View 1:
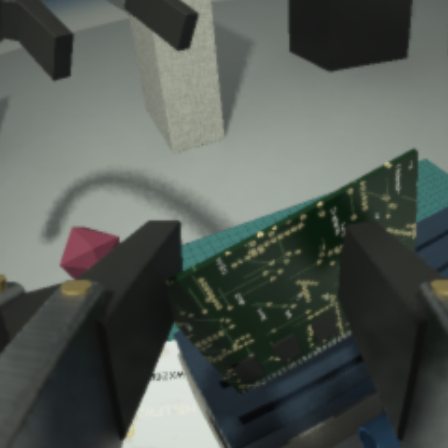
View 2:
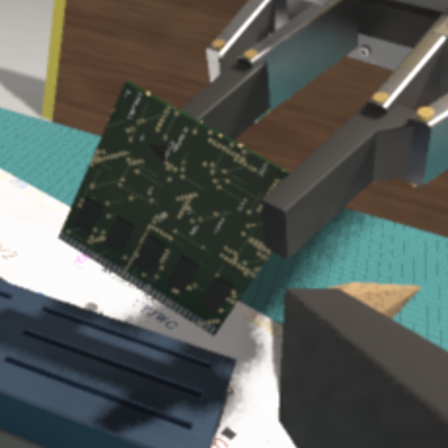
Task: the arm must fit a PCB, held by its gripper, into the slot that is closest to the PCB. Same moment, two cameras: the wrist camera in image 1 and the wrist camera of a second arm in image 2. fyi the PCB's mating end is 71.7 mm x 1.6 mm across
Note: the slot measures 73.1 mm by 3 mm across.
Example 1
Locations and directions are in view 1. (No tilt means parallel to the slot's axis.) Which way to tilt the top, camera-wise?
Away from the camera.

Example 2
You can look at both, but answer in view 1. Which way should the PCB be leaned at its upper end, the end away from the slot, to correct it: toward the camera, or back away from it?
Back away from it

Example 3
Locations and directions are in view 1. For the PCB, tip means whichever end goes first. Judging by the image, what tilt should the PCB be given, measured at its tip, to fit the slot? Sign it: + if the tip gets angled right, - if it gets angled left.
-10°

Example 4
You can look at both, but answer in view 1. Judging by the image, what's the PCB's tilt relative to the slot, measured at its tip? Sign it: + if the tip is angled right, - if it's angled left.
10°

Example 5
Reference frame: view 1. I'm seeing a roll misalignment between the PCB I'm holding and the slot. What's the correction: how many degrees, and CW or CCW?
4° CCW

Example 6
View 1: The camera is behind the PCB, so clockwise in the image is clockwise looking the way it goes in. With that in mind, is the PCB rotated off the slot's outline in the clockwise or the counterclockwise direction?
It's rotated off in the clockwise direction.

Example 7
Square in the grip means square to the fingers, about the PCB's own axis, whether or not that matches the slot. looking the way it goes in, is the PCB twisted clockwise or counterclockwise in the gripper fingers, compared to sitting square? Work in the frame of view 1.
counterclockwise

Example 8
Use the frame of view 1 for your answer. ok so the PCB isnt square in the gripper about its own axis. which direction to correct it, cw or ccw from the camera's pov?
cw
